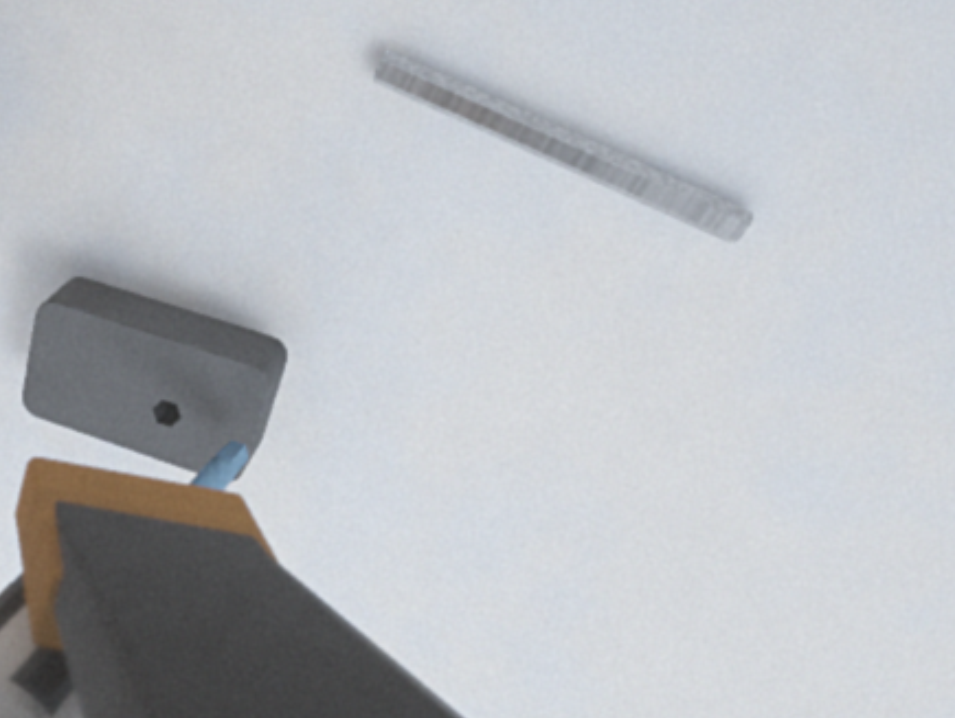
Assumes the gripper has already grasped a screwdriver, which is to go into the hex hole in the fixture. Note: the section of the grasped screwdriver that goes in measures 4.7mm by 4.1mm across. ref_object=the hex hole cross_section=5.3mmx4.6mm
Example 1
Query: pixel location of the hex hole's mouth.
(166, 413)

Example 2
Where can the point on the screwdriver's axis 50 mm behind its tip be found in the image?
(150, 552)

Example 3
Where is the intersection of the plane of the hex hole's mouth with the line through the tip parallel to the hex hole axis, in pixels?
(246, 435)

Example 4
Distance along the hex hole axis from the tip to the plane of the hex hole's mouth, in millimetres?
6.9 mm

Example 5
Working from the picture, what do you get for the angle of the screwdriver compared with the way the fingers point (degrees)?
25.6°

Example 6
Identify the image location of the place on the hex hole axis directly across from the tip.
(153, 430)

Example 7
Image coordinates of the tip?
(235, 453)

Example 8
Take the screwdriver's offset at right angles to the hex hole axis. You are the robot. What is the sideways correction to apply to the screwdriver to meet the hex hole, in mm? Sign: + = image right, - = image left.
-14.0 mm

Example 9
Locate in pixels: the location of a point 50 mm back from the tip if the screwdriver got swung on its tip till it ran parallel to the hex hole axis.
(132, 616)

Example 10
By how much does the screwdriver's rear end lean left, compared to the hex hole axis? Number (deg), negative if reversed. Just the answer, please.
-1.5

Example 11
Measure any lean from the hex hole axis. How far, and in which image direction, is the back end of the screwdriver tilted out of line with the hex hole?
1.5° to the right

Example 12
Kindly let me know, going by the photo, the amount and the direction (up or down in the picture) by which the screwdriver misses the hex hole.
Down, 1.0 mm

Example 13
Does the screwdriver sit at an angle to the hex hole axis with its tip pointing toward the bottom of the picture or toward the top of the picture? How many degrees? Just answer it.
down, 11.4°

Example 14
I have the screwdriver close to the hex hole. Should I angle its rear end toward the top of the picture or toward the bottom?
Bottom

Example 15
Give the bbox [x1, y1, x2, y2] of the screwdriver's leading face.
[221, 440, 248, 466]

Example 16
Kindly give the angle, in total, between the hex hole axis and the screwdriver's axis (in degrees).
11.5°
